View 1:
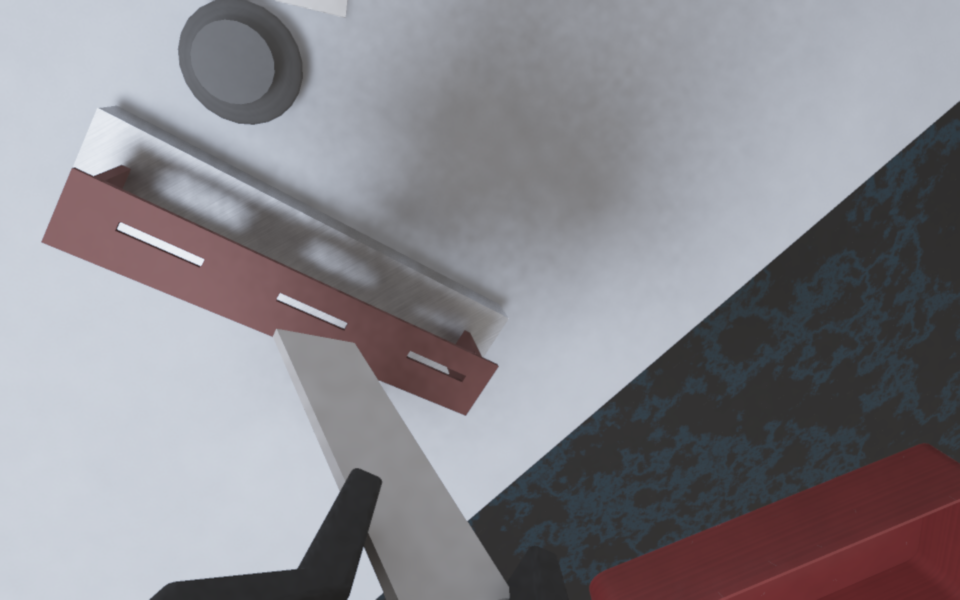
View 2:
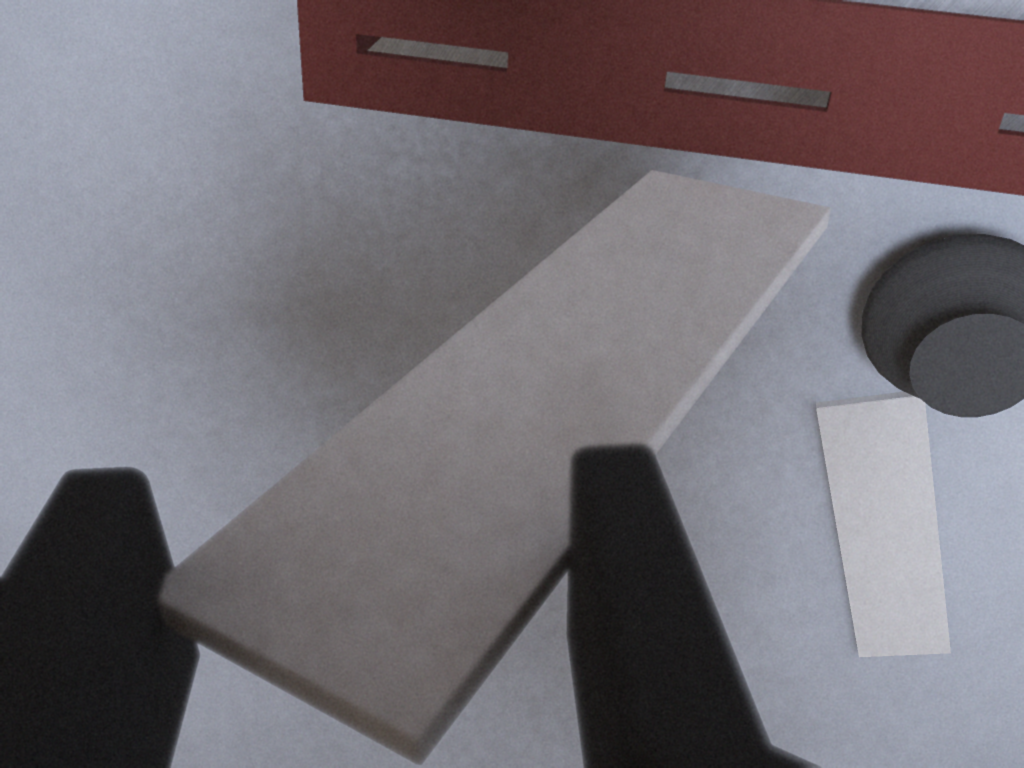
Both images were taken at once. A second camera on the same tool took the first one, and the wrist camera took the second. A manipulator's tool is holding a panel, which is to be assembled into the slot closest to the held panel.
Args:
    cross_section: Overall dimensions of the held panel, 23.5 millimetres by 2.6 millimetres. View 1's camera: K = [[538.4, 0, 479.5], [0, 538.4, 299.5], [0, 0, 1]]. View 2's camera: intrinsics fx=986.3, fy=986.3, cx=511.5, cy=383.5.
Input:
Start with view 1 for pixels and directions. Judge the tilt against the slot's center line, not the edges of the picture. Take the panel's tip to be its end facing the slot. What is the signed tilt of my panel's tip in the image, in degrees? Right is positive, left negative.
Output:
-19°
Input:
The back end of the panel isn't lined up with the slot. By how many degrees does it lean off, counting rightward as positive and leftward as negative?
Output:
+19°
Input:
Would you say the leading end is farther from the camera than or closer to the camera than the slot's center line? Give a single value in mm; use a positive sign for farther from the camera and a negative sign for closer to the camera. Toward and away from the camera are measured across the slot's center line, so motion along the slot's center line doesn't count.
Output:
-4
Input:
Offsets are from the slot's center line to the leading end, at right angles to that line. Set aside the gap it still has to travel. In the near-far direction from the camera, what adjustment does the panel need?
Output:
Move it farther from the camera.
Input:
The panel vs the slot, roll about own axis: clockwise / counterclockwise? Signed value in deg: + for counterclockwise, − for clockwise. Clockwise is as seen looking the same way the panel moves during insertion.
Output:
4
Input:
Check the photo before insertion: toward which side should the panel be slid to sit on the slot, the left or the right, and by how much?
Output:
The left, 2 mm
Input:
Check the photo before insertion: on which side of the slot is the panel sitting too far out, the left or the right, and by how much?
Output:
The right, 2 mm
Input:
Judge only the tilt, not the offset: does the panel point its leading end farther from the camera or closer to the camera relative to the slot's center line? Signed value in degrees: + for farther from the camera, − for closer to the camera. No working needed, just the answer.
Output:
-5
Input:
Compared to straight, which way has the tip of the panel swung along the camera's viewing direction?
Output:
Toward the camera
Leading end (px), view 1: (315, 339)
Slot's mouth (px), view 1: (313, 312)
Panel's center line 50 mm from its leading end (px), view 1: (381, 462)
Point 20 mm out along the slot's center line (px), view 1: (309, 339)
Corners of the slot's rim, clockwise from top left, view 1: (280, 293), (348, 323), (344, 330), (275, 301)
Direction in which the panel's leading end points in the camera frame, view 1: [-0.50, -0.47, 0.72]
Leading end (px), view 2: (737, 197)
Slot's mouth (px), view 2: (746, 91)
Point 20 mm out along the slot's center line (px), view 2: (745, 141)
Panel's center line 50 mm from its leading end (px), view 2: (542, 397)
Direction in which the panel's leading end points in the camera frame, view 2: [0.52, -0.50, 0.70]
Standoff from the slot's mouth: 28 mm
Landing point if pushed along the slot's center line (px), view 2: (739, 119)
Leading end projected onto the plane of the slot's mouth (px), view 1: (319, 302)
